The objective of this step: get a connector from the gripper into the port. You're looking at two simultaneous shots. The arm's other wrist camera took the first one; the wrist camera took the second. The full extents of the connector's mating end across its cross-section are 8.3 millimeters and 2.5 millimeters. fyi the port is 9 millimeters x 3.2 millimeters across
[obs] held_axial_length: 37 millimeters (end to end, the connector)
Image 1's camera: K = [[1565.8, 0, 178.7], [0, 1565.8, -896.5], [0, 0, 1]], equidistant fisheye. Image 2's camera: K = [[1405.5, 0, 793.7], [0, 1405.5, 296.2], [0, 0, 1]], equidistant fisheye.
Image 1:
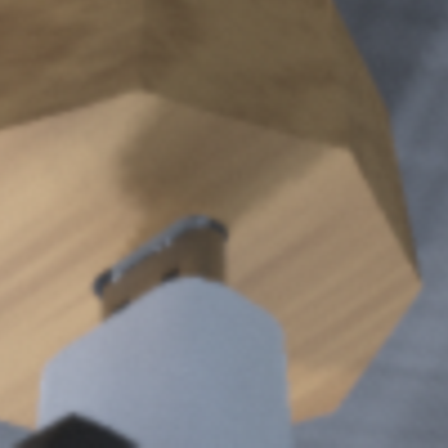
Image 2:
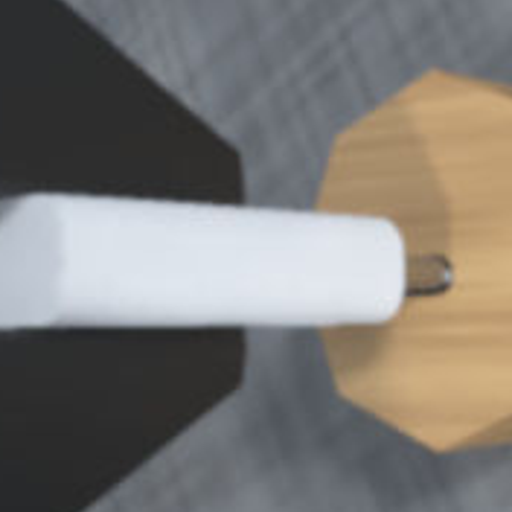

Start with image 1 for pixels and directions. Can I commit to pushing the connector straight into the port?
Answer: Yes. It's lined up and straight, so push it straight in.

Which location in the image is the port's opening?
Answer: [159, 262]

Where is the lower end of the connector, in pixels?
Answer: [163, 266]

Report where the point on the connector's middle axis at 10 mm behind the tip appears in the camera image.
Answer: [161, 391]

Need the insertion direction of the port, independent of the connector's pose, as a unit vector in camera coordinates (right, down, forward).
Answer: [0.01, 0.00, 1.00]

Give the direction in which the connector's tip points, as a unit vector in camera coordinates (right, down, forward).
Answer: [0.00, 0.00, 1.00]

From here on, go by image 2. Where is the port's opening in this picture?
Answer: [410, 276]

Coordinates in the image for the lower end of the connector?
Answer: [408, 273]

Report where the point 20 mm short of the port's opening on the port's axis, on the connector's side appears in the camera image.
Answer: [223, 272]

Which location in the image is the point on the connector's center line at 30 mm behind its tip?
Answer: [105, 265]

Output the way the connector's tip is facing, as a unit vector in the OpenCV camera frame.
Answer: [0.43, 0.01, 0.90]

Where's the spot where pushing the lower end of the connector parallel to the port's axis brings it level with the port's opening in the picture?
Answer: [409, 273]

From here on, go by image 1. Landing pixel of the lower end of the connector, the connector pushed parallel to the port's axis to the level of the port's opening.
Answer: [163, 264]
